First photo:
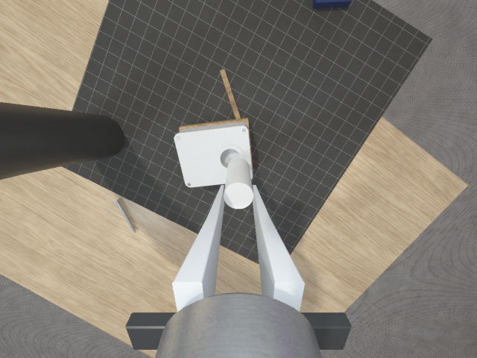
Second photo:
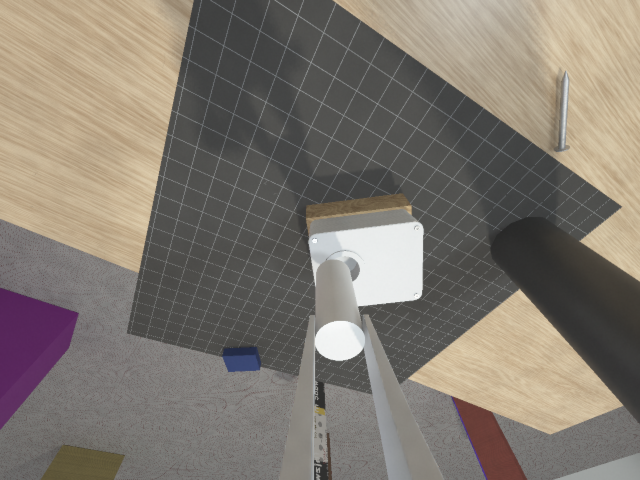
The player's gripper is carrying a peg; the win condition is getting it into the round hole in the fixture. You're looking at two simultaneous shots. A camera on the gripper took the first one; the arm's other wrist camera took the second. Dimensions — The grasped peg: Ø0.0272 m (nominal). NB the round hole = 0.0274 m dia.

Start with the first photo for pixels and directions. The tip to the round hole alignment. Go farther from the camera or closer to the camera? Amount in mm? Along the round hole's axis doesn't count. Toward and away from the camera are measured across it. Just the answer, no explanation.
closer, 5.6 mm
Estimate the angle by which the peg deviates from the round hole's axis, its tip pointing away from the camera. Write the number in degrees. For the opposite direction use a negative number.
0
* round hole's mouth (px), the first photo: (230, 159)
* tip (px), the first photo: (238, 168)
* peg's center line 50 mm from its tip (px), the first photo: (238, 185)
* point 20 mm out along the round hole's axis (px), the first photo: (229, 164)
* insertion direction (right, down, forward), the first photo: [0.00, -0.40, 0.92]
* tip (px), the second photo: (333, 274)
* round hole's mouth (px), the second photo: (344, 270)
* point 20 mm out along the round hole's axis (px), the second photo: (346, 282)
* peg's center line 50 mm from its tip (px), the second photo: (337, 314)
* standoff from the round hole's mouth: 18.1 mm
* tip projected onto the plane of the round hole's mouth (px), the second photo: (332, 264)
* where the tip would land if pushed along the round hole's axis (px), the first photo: (238, 163)
